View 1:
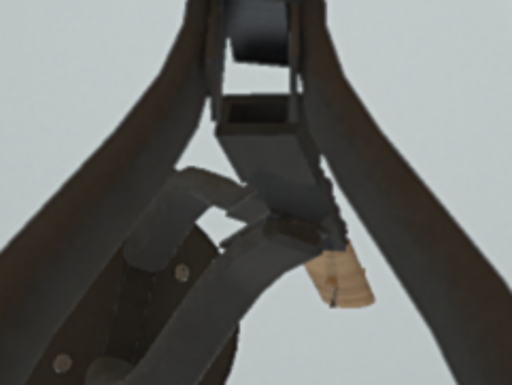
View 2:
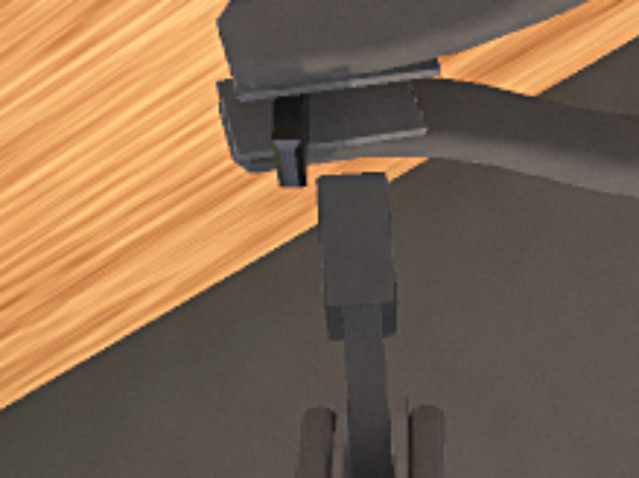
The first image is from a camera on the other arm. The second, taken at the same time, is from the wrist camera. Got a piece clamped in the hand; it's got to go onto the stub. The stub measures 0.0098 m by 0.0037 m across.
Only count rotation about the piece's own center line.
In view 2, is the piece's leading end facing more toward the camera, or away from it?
Away
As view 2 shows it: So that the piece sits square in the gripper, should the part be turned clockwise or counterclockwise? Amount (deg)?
Counterclockwise, 2.6°
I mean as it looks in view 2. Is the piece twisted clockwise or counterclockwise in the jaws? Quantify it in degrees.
Clockwise, 2.6°
